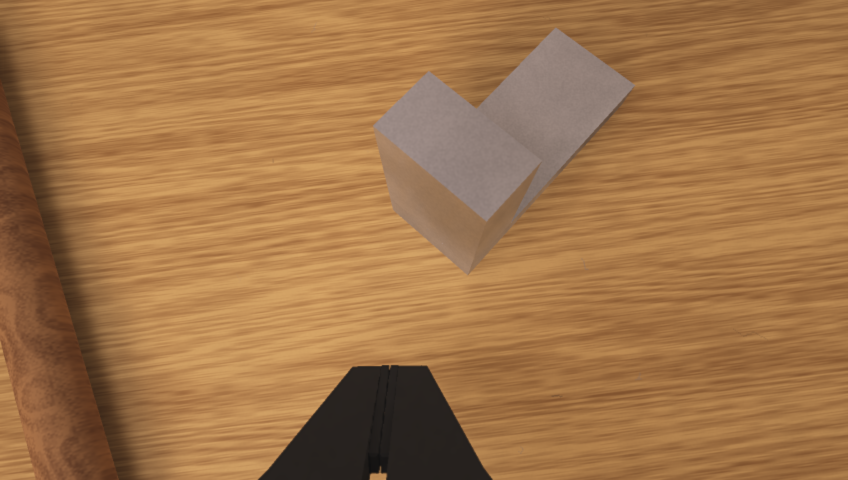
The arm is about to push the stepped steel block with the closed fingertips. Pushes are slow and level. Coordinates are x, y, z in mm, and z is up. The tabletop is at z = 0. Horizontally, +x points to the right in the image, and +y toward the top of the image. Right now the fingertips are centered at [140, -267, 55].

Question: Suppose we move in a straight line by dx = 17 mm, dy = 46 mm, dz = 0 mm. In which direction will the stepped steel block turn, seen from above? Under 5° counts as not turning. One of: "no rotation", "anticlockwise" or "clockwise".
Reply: no rotation

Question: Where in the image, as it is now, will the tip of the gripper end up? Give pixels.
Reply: [457, 186]
